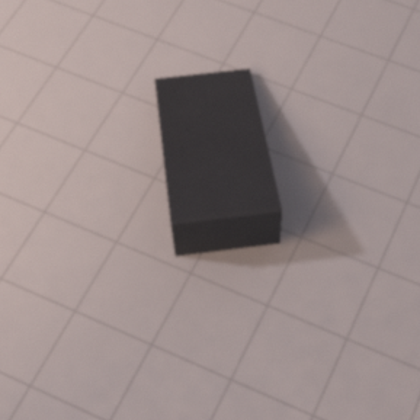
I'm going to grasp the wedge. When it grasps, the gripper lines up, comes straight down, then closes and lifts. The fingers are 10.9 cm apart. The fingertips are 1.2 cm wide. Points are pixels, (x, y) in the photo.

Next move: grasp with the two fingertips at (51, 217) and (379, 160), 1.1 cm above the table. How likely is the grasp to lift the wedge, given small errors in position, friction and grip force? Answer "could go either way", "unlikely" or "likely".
likely
